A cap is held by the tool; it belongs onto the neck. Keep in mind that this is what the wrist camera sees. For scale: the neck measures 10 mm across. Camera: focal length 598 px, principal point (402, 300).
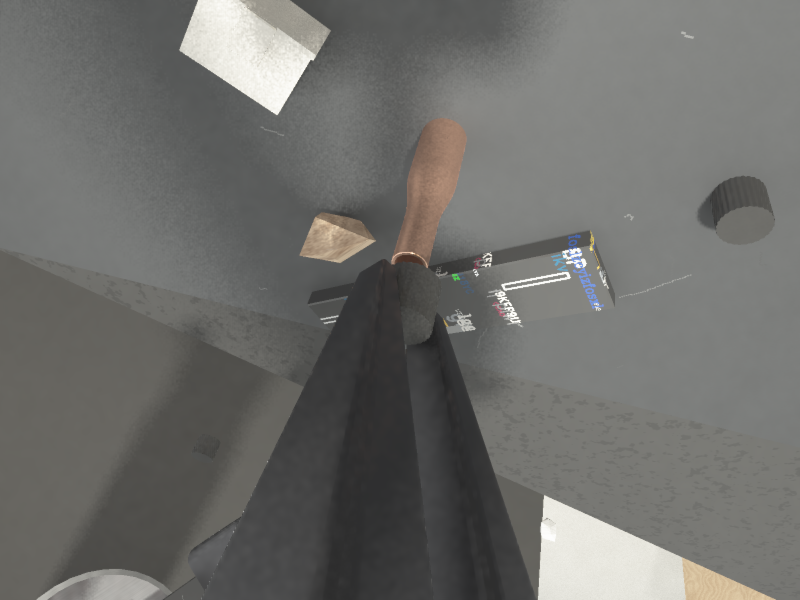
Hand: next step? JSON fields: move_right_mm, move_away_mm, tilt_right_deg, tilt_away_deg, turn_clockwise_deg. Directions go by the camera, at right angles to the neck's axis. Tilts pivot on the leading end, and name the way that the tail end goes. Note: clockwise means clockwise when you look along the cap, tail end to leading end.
{"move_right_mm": -1.9, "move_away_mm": 0.3, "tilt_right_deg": 0, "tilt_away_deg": 0, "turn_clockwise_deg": 0}
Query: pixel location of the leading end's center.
(412, 282)
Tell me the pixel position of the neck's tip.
(409, 265)
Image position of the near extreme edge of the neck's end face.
(412, 253)
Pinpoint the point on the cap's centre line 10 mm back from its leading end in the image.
(404, 311)
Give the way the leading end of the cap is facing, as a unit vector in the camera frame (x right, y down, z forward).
[0.21, -0.75, 0.62]
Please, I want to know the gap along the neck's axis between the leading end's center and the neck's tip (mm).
6
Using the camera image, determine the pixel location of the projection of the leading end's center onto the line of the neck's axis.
(404, 281)
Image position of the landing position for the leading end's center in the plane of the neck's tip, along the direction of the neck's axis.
(416, 266)
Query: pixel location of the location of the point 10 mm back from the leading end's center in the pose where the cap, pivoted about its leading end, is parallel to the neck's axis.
(404, 311)
